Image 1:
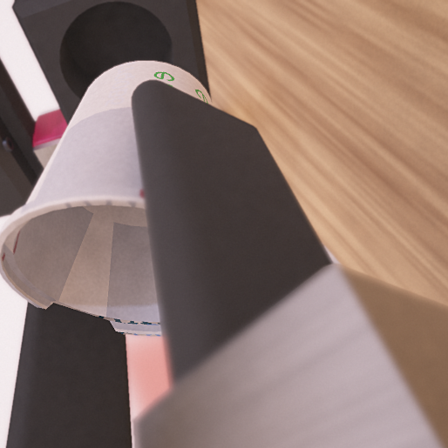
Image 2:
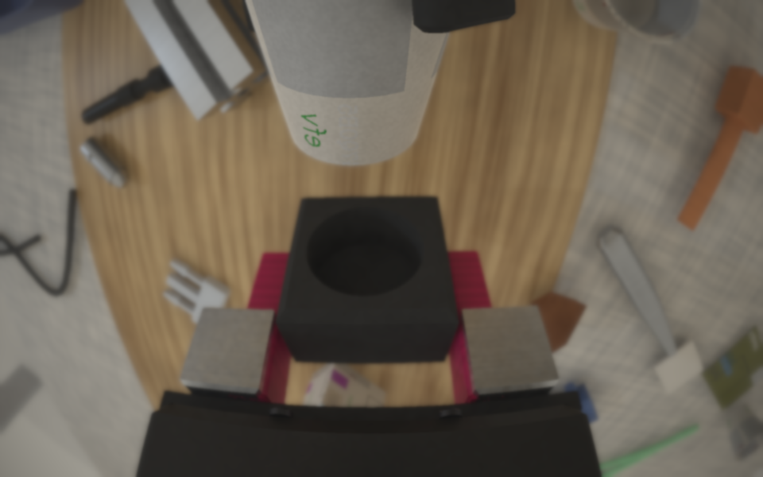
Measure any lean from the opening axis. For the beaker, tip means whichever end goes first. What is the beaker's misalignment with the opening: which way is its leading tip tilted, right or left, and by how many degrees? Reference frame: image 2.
Left, 2 degrees
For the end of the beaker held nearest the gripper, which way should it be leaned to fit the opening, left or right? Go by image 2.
left
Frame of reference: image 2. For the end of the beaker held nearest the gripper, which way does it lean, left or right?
right
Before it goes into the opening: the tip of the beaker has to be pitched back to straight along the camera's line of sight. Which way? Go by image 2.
Toward the lens
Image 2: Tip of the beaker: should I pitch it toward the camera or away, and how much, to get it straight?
Toward, 7°
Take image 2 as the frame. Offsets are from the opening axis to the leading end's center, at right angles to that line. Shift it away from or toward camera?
Toward
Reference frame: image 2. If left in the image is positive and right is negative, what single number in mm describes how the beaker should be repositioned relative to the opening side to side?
-1 mm
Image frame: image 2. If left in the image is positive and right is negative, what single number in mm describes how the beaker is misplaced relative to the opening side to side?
+1 mm
